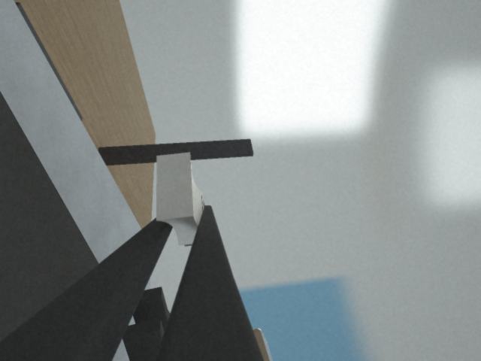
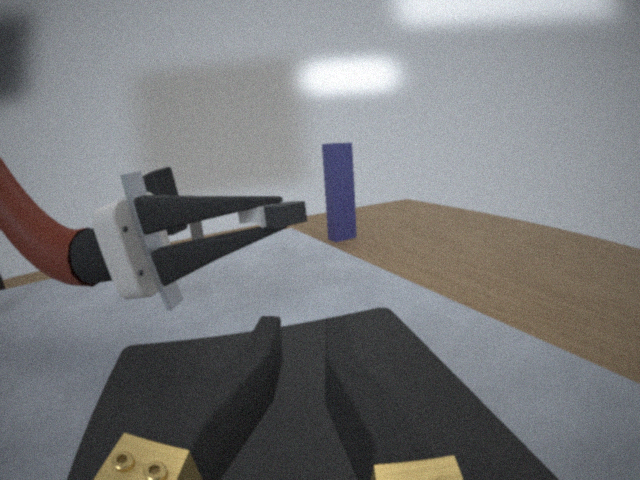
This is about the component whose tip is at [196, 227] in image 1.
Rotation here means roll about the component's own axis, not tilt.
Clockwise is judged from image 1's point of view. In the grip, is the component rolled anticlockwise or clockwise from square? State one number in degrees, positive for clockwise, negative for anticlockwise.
-7
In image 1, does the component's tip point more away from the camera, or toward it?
Away
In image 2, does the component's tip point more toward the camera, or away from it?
Toward
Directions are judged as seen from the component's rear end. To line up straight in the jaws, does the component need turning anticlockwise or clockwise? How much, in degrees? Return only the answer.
7° clockwise
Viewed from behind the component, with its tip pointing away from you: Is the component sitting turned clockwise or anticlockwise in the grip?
Anticlockwise
